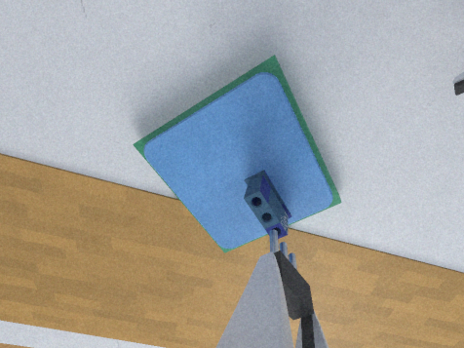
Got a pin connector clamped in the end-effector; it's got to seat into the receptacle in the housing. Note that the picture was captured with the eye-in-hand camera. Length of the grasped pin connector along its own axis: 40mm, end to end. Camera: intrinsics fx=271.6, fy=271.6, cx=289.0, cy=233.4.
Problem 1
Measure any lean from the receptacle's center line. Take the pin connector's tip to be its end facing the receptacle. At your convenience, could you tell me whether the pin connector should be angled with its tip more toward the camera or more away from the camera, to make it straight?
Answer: Away
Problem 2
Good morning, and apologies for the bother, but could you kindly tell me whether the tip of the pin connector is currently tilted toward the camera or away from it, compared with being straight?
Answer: Toward
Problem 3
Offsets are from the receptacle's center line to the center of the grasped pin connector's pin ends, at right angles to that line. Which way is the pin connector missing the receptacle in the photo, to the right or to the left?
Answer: It's missing it to the right.
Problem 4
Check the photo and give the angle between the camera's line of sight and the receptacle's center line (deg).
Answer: 32
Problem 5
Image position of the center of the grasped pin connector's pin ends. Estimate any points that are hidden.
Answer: (283, 244)
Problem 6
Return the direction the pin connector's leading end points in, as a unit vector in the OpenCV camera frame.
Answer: [-0.08, -0.70, 0.71]
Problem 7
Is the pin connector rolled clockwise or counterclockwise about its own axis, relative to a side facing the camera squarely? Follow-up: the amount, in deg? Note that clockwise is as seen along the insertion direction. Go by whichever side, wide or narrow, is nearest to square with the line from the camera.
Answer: 24 deg counterclockwise
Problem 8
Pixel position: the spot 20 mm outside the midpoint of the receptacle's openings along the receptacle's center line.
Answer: (264, 236)
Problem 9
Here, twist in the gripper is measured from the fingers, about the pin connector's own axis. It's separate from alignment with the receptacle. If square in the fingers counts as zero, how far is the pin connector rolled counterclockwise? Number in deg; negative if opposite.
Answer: 0
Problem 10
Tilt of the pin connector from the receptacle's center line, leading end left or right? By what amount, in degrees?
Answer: 6 deg left
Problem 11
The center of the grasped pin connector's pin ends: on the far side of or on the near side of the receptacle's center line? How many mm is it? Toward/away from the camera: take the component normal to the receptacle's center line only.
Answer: 13.0 mm to the far side
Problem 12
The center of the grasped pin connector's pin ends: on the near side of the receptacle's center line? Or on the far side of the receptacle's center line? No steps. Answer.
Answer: Far side
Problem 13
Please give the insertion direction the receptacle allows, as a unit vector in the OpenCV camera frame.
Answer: [0.00, -0.58, 0.81]
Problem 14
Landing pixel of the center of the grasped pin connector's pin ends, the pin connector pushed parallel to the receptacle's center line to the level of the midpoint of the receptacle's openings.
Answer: (283, 236)
